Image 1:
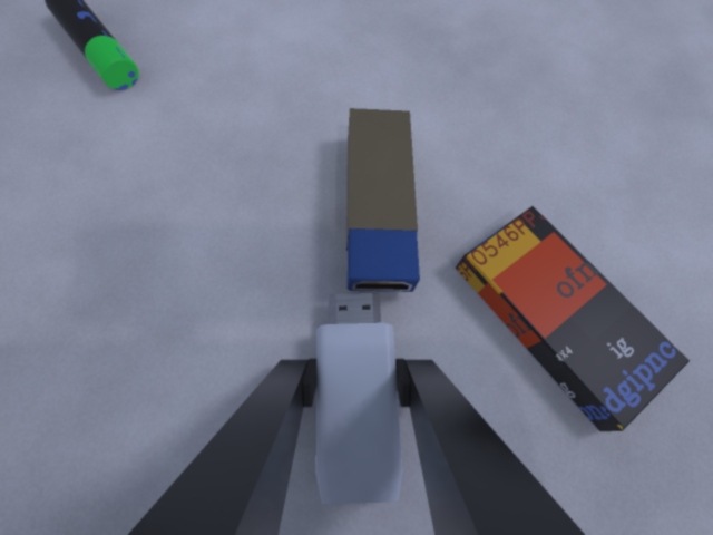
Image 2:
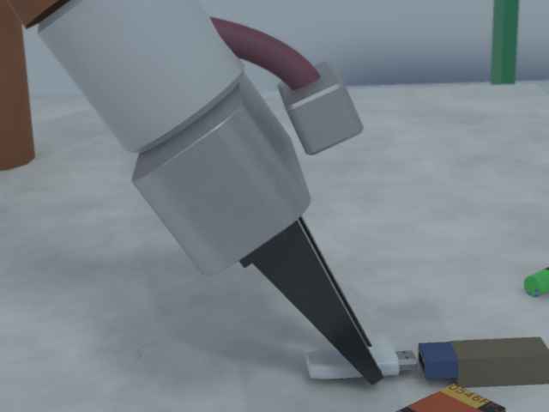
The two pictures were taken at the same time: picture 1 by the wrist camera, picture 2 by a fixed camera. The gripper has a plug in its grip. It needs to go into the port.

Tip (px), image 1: (354, 295)
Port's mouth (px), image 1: (382, 285)
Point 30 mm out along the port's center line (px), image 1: (385, 400)
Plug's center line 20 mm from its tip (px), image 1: (356, 369)
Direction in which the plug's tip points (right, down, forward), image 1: [-0.03, -0.92, 0.39]
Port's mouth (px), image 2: (421, 361)
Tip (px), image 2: (414, 358)
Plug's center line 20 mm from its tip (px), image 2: (372, 361)
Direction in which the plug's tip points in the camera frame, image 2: [1.00, -0.05, 0.07]
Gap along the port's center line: 2.0 mm
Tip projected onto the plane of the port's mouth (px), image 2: (418, 358)
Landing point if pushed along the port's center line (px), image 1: (354, 288)
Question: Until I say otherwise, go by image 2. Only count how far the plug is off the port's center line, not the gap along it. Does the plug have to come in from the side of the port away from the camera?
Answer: Yes
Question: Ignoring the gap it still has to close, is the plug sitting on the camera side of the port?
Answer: No
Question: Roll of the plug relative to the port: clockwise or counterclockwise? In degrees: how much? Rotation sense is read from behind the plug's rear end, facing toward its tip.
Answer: 3.6 degrees counterclockwise
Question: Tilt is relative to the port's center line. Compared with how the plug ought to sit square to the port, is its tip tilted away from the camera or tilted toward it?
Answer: Away from the camera
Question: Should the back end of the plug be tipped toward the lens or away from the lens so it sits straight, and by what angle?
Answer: Away from the lens, 1.5°
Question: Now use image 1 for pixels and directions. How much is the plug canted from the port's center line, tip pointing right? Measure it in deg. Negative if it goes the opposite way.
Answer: -1.7
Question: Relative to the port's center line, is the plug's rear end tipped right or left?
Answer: Right
